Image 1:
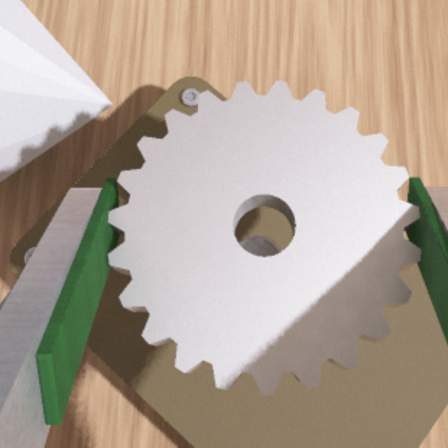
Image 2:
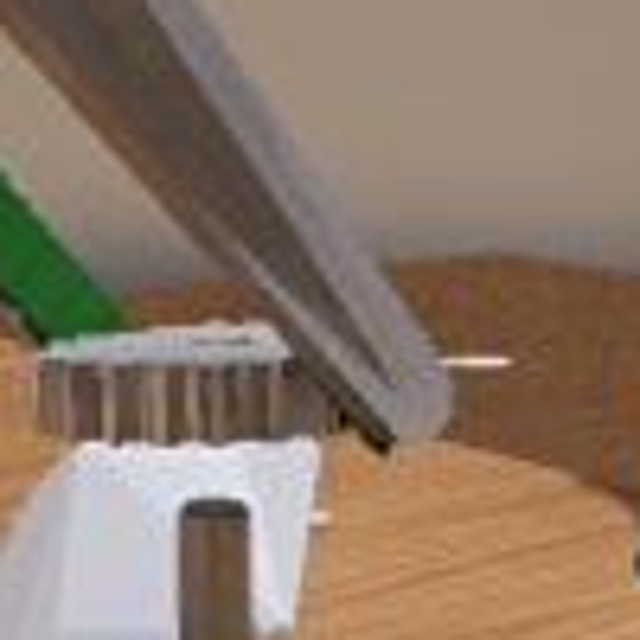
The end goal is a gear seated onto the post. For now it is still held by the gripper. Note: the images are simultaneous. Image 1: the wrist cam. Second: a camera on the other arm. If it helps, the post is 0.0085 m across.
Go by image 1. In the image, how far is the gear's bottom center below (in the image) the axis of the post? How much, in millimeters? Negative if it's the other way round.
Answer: -2.5
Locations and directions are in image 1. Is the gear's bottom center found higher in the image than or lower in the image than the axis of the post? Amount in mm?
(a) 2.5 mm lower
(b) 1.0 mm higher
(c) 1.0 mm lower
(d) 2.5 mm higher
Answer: d
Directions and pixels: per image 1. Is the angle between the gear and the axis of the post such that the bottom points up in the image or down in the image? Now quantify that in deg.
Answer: Down, 1°
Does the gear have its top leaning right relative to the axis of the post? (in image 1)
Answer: No
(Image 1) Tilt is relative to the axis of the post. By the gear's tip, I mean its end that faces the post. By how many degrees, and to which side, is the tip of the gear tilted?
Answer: 4° to the right
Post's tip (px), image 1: [259, 260]
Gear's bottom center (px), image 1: [263, 235]
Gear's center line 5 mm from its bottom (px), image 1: [264, 229]
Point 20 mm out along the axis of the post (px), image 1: [271, 241]
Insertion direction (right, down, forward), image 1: [-0.08, 0.35, 0.93]
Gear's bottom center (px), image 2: [231, 417]
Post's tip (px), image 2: [214, 504]
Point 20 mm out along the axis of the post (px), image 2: [213, 325]
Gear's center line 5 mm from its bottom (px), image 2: [229, 372]
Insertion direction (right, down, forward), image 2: [-0.03, 0.95, 0.32]
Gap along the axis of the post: 9.5 mm
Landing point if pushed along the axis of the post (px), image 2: [231, 500]
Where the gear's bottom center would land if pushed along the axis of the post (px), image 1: [258, 245]
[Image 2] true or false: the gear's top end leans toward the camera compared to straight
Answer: false
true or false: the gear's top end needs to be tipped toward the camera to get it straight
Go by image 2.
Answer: true
